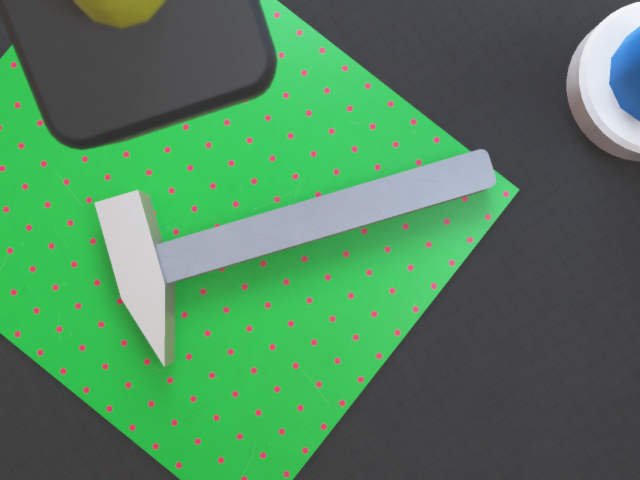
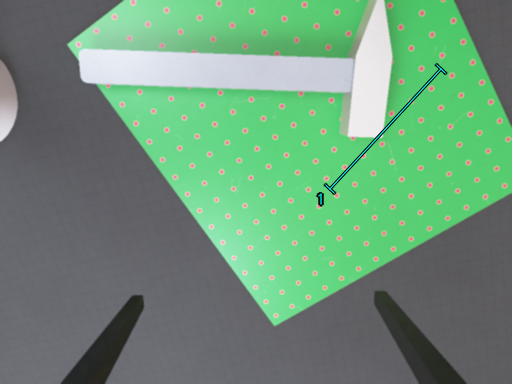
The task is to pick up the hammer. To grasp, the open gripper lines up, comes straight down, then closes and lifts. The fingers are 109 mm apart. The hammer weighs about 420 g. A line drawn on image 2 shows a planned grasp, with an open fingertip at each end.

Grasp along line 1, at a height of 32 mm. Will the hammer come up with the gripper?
No
